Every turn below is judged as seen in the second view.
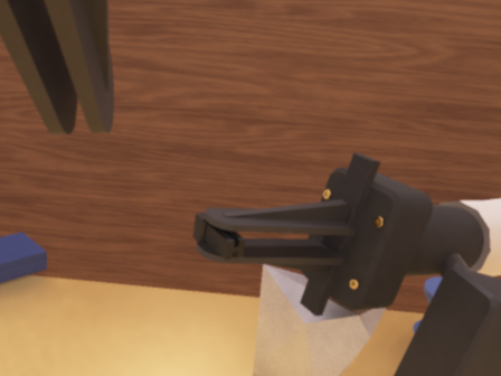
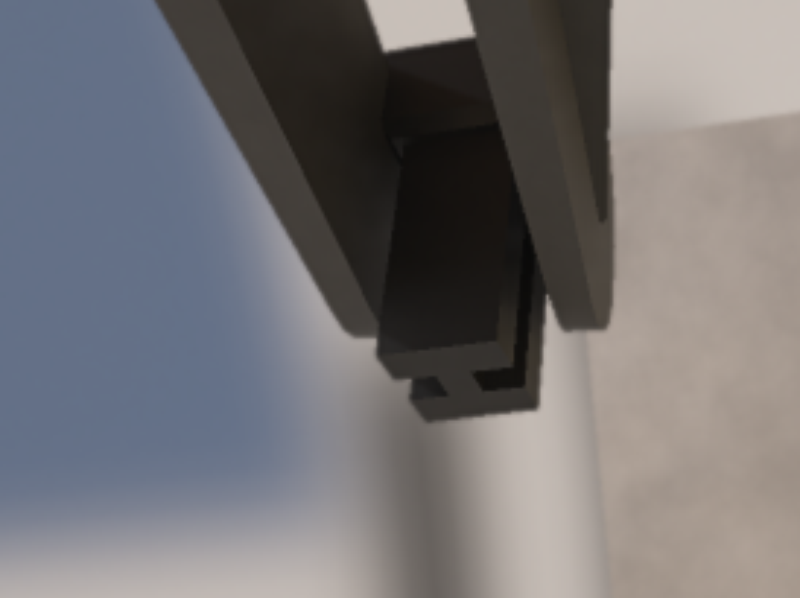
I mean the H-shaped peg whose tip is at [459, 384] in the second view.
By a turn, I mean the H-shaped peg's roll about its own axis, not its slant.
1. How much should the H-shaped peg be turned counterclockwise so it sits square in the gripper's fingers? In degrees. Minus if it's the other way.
-9
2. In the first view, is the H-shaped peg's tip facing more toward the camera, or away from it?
Toward
